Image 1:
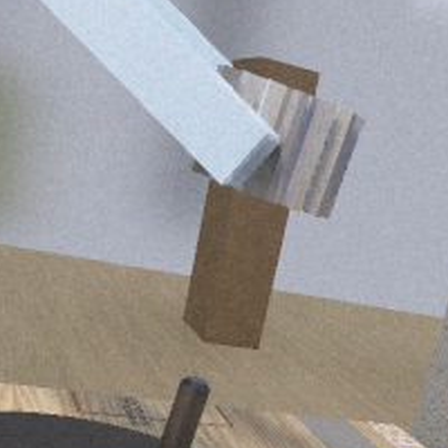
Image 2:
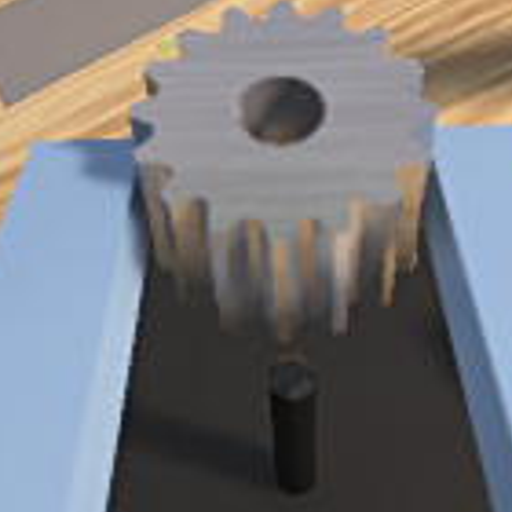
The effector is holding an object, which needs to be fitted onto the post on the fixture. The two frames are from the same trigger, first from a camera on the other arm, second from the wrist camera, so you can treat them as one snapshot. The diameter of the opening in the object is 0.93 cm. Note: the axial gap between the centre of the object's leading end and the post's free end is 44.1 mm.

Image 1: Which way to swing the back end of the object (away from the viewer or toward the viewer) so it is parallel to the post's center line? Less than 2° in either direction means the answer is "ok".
ok

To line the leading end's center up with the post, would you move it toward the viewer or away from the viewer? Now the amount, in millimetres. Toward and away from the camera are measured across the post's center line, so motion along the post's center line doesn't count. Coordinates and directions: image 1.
0.1 mm toward

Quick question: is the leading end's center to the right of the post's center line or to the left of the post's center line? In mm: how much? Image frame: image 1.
0.7 mm left

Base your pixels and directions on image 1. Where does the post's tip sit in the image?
(197, 380)

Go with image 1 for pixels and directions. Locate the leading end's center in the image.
(258, 191)

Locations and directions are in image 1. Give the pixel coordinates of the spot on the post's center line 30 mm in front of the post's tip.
(239, 256)

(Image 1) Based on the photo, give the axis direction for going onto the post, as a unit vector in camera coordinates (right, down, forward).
[-0.33, 0.89, 0.31]

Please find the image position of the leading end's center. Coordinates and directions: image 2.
(285, 218)

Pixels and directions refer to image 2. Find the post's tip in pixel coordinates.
(291, 372)

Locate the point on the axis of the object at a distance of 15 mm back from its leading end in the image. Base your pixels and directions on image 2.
(282, 143)

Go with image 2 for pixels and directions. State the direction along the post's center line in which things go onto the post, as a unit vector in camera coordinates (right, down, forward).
[0.07, 0.65, 0.76]

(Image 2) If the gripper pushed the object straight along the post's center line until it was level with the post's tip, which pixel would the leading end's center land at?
(291, 377)

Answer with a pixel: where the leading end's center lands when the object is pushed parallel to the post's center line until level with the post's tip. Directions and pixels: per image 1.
(194, 378)
